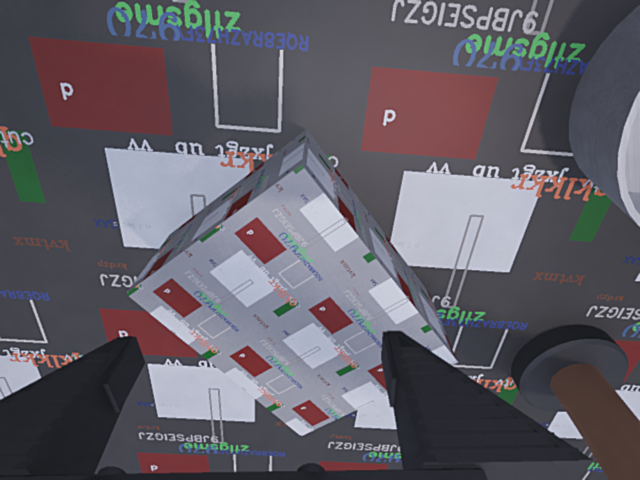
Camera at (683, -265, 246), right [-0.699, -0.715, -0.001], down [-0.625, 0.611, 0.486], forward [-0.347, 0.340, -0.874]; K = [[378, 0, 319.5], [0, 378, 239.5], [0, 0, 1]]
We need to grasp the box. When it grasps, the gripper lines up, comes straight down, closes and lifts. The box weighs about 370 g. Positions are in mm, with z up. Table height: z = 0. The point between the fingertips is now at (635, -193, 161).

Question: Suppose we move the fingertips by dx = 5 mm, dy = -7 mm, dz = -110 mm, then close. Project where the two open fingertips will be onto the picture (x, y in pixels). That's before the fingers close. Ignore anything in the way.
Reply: (223, 190) and (356, 186)

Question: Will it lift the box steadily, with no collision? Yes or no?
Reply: No

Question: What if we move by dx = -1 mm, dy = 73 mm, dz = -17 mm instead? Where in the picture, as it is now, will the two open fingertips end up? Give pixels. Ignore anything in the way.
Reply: (61, 411) and (239, 408)

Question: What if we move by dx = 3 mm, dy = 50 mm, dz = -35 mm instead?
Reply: (105, 345) and (275, 341)

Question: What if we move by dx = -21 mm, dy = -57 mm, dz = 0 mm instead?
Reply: (325, 282) and (596, 276)

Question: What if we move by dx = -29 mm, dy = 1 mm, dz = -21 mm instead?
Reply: (228, 349) and (420, 345)
